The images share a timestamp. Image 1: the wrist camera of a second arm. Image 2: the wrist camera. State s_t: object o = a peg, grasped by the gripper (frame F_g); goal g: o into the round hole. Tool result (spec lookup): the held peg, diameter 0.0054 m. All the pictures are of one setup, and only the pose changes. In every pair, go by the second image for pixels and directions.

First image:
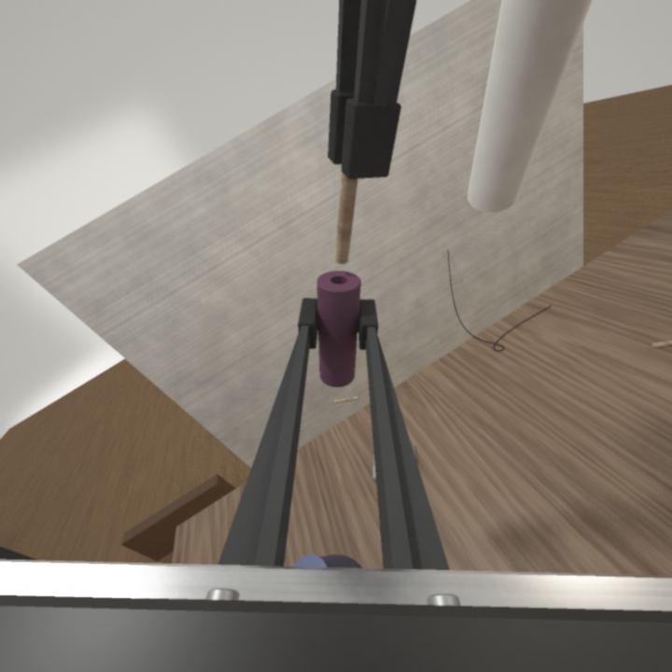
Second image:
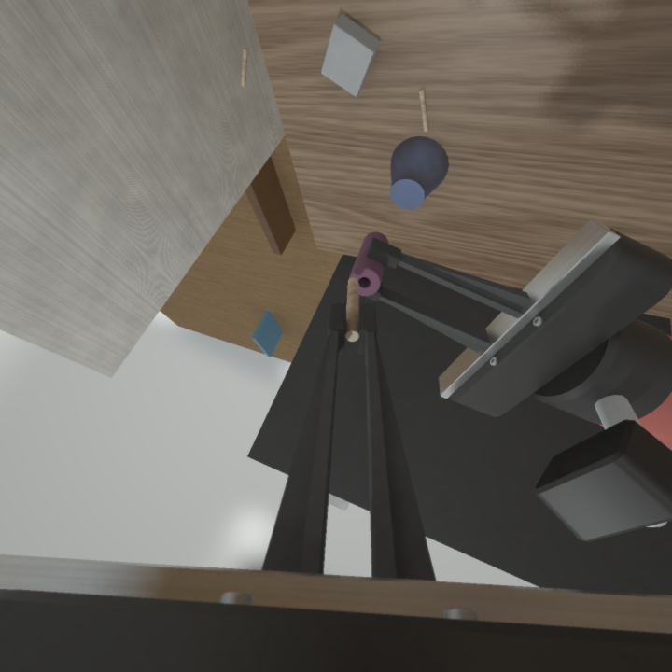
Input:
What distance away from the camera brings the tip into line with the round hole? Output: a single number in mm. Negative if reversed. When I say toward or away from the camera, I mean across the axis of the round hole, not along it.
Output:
1
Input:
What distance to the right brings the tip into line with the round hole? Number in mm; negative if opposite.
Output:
6
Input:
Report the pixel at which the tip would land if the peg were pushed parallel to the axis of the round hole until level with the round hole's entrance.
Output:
[355, 277]
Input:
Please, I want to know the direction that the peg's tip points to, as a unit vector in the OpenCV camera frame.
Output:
[0.05, -0.63, 0.77]

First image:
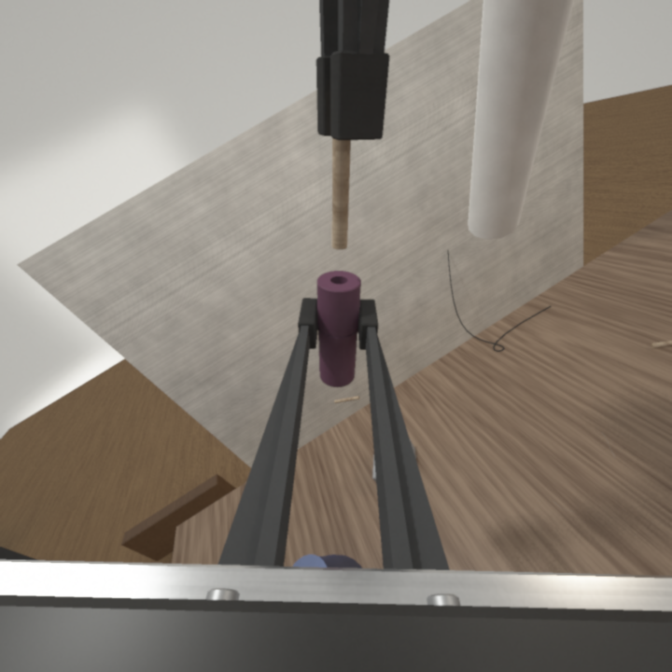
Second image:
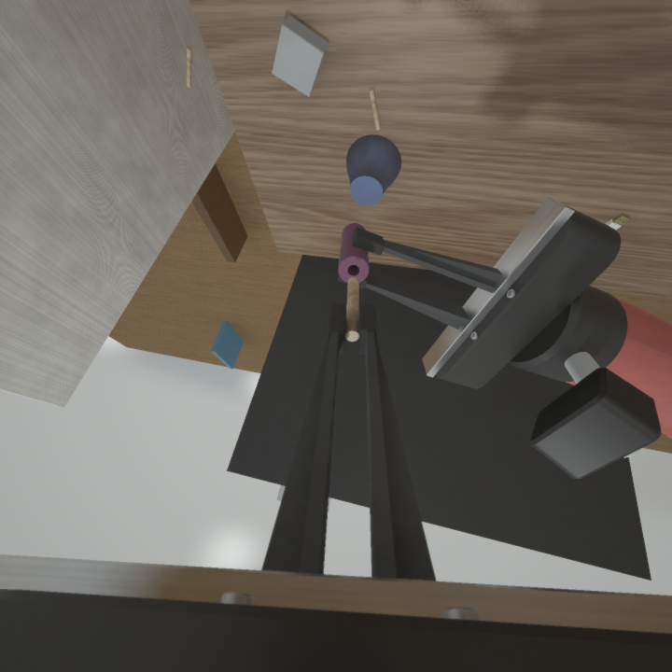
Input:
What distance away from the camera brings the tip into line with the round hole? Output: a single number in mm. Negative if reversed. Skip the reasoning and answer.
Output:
0
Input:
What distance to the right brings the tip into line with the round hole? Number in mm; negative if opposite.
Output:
0
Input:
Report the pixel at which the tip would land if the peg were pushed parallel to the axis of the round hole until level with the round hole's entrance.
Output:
[353, 270]
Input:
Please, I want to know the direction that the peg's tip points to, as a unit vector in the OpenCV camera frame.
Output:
[0.05, -0.63, 0.77]

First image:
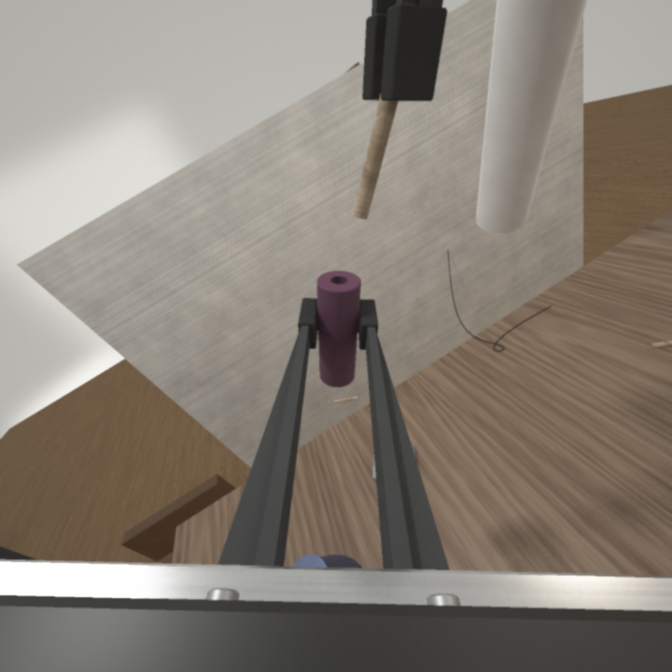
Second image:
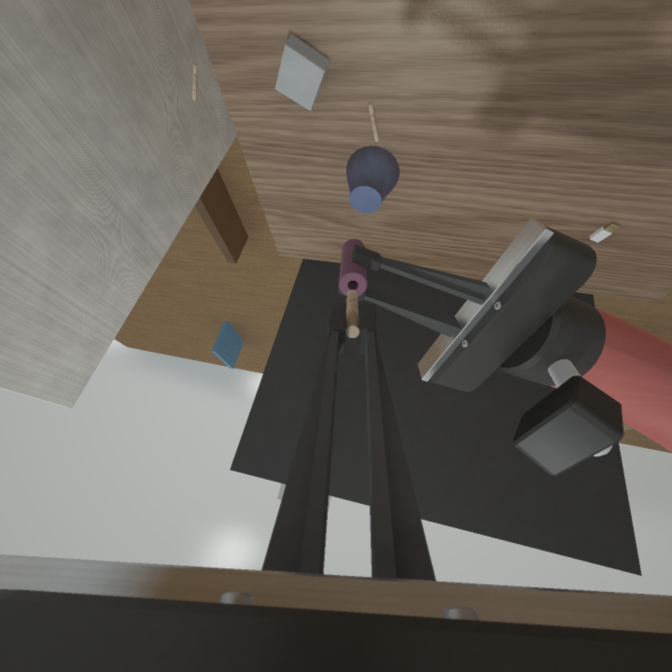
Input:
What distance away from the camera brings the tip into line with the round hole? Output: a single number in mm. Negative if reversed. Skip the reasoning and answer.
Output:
7
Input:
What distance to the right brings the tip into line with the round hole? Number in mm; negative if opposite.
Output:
0
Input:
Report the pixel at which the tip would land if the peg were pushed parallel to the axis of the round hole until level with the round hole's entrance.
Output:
[352, 274]
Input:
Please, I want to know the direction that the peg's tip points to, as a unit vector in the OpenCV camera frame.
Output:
[0.05, -0.45, 0.89]

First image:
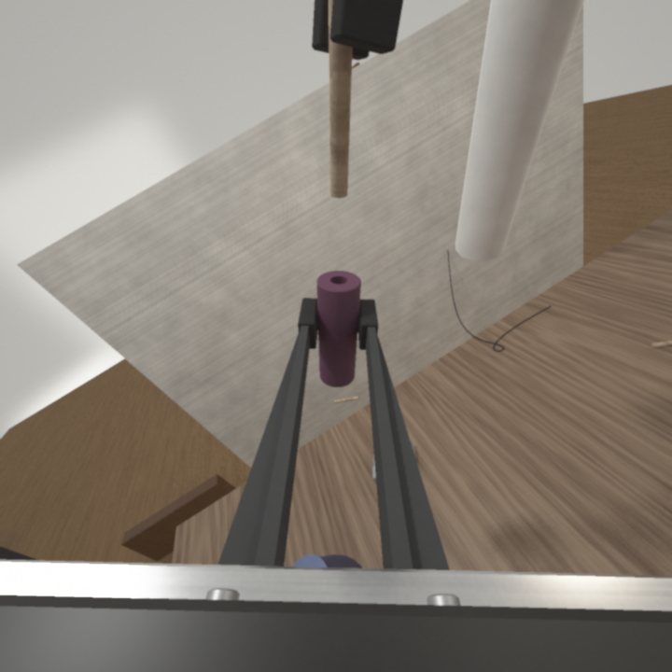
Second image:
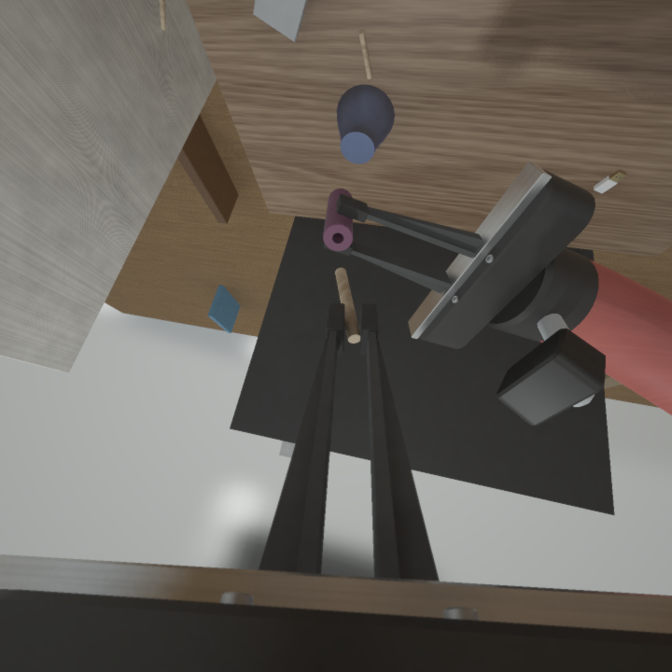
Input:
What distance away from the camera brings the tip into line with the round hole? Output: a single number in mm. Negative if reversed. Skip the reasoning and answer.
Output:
-1
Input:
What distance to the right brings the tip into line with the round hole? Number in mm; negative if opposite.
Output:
-2
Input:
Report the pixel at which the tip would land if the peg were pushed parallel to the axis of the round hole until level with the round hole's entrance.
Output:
[342, 240]
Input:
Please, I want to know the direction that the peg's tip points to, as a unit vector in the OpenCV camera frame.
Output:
[-0.12, -0.76, 0.64]
